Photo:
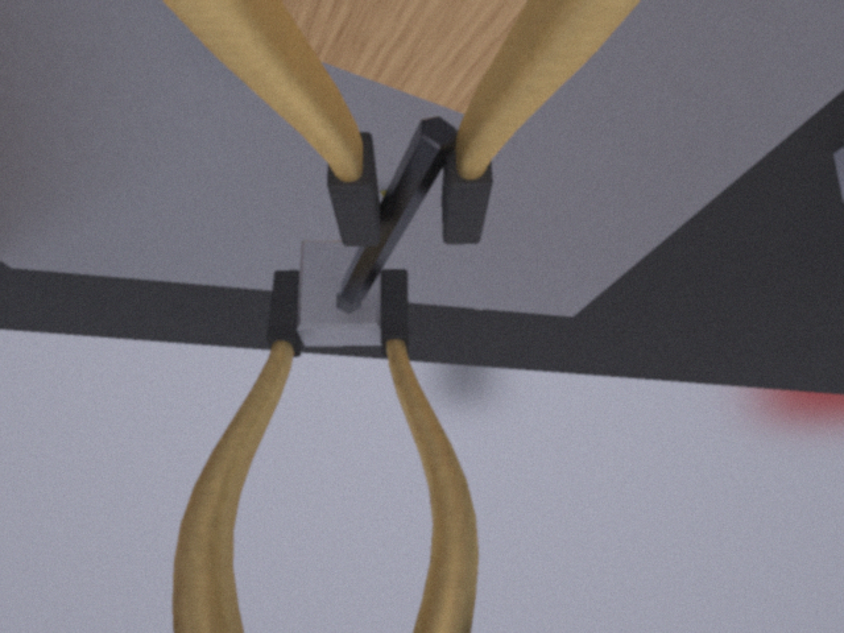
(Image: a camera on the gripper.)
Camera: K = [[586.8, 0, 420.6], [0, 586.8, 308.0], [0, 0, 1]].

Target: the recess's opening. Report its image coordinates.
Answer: (348, 300)

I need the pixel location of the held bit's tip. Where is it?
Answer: (352, 292)

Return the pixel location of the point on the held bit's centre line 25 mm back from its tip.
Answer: (377, 245)

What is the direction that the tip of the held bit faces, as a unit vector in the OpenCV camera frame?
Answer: [-0.33, 0.39, 0.86]

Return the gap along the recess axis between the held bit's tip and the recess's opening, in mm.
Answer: 5.0

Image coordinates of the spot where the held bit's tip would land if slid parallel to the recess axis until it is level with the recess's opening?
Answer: (353, 299)

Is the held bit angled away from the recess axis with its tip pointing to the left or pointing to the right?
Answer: left

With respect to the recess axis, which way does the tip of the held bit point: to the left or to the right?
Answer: left
